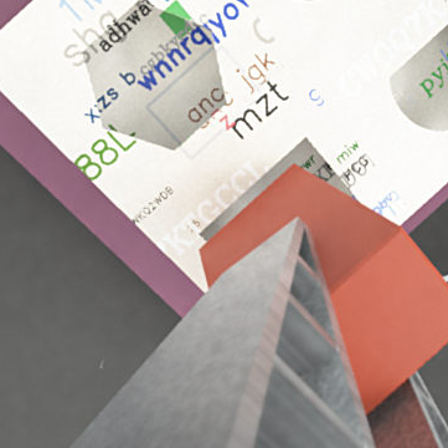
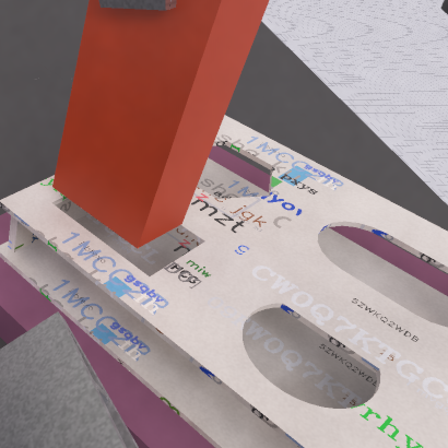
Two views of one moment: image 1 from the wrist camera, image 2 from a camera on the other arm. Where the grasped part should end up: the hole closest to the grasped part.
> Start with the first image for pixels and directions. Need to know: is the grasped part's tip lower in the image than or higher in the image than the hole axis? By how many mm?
Lower, 3.1 mm
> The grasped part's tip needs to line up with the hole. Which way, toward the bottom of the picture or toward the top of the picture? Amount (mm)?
Up, 3.1 mm
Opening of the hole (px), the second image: x=126, y=221
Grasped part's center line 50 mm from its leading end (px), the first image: x=309, y=284
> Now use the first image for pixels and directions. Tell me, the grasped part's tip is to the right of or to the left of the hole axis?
Left
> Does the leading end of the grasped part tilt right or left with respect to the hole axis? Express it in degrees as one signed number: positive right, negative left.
2
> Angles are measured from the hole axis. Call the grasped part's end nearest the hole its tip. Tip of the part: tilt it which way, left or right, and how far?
2° to the left
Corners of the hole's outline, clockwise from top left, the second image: x=51, y=202, x=107, y=175, x=205, y=241, x=149, y=276
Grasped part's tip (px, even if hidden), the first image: x=270, y=233
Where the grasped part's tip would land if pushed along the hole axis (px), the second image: x=113, y=212
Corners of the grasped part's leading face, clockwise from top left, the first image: x=201, y=249, x=293, y=165, x=337, y=217, x=248, y=298
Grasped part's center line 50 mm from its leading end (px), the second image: x=166, y=27
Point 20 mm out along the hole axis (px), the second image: x=143, y=161
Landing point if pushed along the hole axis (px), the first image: x=269, y=231
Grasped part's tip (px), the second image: x=115, y=206
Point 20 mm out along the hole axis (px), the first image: x=299, y=236
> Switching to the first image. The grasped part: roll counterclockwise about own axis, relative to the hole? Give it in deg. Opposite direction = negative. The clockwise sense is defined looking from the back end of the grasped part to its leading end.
0
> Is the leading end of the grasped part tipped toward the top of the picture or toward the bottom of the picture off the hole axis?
Down
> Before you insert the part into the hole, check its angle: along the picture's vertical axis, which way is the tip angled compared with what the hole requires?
Down
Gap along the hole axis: 2.3 mm
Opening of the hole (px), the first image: x=282, y=218
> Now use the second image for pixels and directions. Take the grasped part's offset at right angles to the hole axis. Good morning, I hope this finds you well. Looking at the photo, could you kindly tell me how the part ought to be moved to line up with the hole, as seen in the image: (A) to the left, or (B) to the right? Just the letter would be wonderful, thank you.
B
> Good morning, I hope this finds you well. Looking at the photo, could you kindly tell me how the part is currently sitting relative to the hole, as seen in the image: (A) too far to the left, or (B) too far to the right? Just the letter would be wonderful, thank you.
A
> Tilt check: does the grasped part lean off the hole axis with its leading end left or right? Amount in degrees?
Left, 1 degree
